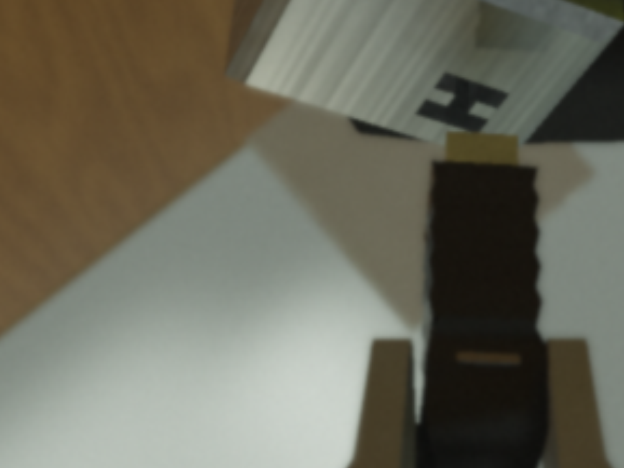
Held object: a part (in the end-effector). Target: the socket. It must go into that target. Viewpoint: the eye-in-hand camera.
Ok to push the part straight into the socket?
No. Twist the part 21.4° clockwise, as seen from its rear end. Shift the part 2 mm left and 1 mm farther from the camera. Then guide it straight in.
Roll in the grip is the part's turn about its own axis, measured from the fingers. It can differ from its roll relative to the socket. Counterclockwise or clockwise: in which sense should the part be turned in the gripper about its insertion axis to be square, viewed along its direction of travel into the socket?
Counterclockwise
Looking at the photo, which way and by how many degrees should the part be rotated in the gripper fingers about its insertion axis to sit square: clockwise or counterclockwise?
counterclockwise, 5.3°
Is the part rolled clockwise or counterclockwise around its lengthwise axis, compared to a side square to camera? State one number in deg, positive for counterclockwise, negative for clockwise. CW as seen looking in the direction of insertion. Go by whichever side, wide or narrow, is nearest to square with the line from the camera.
-5.3
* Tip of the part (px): [479, 154]
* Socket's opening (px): [461, 104]
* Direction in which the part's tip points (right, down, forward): [0.00, -0.83, 0.55]
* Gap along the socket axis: 7 mm
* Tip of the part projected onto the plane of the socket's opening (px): [479, 99]
